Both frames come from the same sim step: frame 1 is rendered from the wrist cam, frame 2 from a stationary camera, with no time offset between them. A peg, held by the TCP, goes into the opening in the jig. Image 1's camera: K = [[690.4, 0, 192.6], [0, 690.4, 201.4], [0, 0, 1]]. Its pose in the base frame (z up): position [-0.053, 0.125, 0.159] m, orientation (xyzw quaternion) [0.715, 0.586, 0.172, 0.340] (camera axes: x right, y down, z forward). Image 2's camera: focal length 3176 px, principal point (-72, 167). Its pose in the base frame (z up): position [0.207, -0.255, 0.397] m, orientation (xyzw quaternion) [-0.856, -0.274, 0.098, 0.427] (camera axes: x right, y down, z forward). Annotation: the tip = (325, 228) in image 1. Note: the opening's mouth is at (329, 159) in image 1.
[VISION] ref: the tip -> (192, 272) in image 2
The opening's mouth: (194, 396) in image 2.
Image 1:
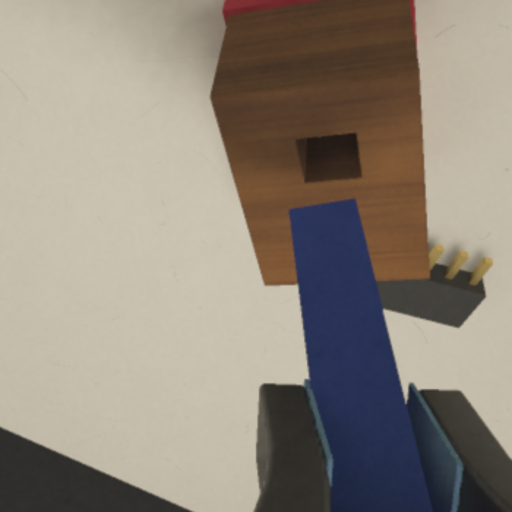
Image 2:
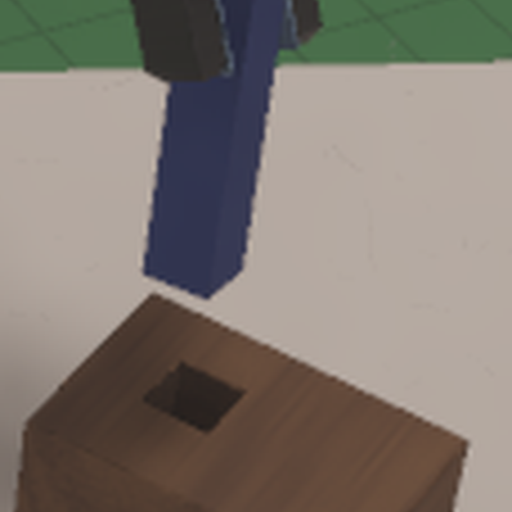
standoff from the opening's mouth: 24.8 mm
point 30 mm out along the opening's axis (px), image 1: (327, 262)
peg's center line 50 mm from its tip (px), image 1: (370, 474)
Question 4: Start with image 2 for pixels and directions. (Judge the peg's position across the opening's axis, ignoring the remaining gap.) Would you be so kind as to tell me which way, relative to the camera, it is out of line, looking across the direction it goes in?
Away from the camera
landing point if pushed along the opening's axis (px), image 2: (175, 386)
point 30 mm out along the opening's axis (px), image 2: (216, 257)
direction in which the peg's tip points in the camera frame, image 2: [-0.09, 0.87, 0.49]
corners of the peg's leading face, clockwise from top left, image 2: (141, 274), (178, 245), (243, 271), (207, 301)
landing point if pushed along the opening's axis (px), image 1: (327, 145)
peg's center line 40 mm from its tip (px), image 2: (225, 54)
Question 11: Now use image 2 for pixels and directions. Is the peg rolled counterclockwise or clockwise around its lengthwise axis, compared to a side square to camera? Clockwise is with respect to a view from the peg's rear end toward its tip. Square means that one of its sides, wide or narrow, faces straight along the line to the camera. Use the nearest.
clockwise
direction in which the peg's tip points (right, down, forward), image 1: [0.03, -0.62, 0.78]
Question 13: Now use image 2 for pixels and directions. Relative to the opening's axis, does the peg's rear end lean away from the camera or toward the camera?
away
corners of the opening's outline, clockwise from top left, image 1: (295, 139), (356, 133), (362, 178), (304, 183)
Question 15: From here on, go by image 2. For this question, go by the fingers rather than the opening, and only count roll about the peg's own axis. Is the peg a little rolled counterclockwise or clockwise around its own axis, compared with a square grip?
counterclockwise
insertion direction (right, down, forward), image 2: [-0.07, 0.78, 0.62]
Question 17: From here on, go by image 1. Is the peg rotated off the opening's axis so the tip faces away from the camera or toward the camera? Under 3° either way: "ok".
away
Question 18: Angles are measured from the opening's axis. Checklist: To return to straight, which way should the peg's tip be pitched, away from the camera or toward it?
The tip should be pitched 5° toward the camera.
